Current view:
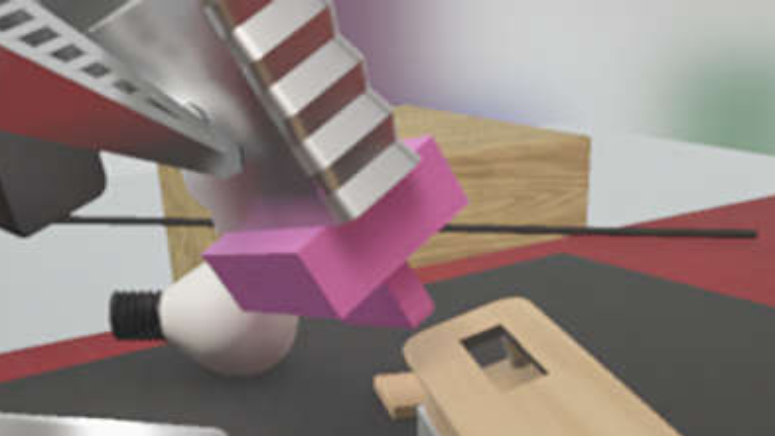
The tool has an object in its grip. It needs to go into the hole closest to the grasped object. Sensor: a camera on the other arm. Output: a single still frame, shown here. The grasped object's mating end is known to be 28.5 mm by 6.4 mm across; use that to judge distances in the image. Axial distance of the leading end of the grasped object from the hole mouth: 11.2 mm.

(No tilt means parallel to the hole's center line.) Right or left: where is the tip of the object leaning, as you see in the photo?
right
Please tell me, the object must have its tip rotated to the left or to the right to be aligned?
To the left.
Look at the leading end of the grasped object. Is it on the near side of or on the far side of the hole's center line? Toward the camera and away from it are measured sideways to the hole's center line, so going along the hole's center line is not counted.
Far side
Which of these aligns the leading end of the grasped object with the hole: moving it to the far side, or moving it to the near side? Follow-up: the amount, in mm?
12.1 mm to the near side
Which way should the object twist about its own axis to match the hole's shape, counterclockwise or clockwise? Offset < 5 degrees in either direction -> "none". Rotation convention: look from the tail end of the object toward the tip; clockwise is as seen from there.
Clockwise
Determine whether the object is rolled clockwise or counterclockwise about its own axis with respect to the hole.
Counterclockwise
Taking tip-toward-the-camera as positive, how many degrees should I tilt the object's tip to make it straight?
2 degrees
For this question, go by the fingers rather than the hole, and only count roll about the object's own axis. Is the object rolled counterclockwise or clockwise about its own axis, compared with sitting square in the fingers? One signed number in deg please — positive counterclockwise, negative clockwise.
-11
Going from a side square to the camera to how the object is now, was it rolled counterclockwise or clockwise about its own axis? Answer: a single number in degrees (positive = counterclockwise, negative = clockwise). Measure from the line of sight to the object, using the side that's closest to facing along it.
25
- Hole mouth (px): [501, 356]
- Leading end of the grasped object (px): [387, 317]
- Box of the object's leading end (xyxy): [344, 306, 434, 329]
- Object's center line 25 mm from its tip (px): [319, 212]
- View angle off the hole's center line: 67 degrees
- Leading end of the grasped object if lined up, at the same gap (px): [485, 305]
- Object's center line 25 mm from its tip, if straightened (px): [343, 200]
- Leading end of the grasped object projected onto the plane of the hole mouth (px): [404, 364]
